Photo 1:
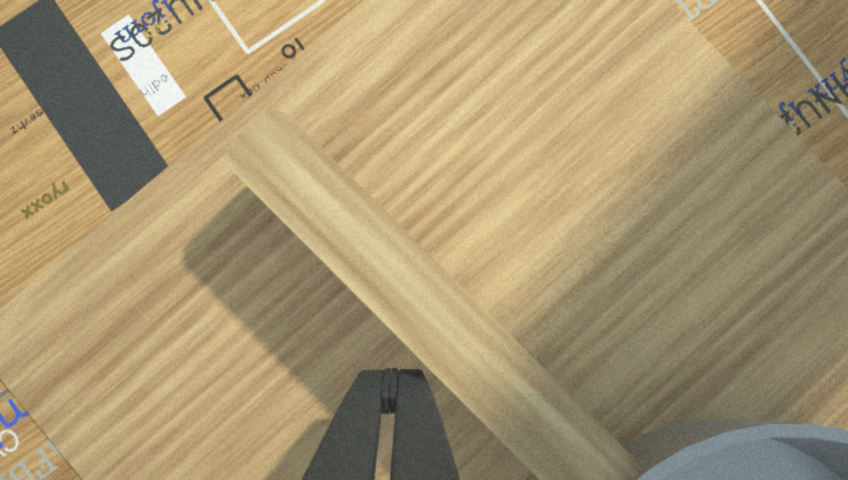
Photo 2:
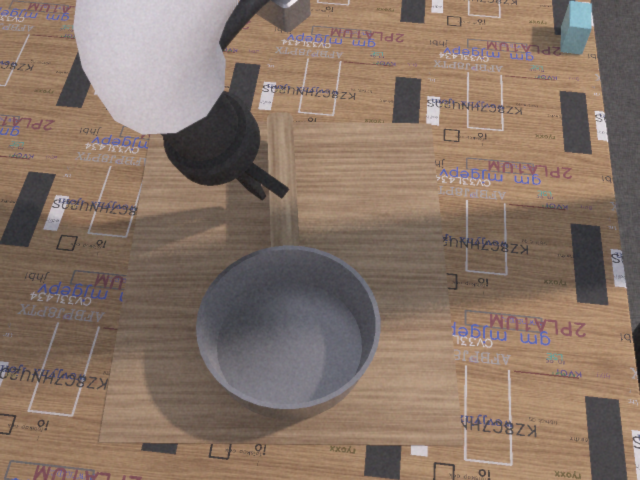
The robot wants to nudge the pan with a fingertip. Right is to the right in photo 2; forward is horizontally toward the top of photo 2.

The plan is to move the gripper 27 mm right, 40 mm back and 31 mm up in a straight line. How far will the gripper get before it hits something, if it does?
About 7 mm
